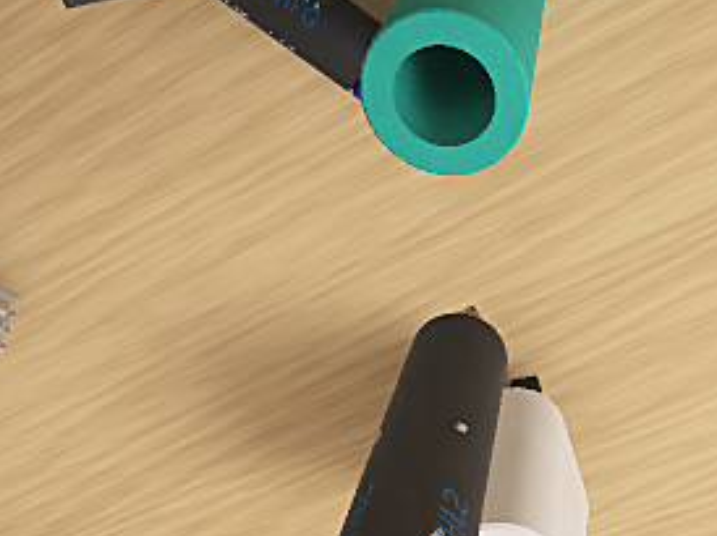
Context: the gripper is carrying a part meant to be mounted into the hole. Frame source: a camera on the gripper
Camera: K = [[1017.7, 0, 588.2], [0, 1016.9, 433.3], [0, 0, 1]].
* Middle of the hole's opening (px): (444, 97)
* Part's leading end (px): (471, 310)
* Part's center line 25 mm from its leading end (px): (453, 379)
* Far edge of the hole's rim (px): (434, 144)
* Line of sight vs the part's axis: 23°
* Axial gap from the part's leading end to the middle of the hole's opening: 2.0 mm
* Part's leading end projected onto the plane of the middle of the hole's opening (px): (473, 303)
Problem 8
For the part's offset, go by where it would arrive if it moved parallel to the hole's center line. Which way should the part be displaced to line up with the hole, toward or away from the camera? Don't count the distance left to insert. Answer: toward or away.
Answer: toward
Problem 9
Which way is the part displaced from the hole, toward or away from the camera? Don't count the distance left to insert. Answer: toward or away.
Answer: away
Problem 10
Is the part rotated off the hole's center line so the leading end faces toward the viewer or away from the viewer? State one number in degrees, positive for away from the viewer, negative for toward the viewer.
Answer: 10
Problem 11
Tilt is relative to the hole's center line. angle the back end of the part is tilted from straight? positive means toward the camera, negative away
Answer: +10°
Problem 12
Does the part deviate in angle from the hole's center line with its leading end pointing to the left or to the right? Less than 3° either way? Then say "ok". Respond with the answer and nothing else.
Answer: ok
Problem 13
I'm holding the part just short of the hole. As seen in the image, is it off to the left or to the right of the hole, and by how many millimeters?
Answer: To the right, 11.1 mm
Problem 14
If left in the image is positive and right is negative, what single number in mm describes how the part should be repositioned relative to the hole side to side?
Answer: +11.1 mm
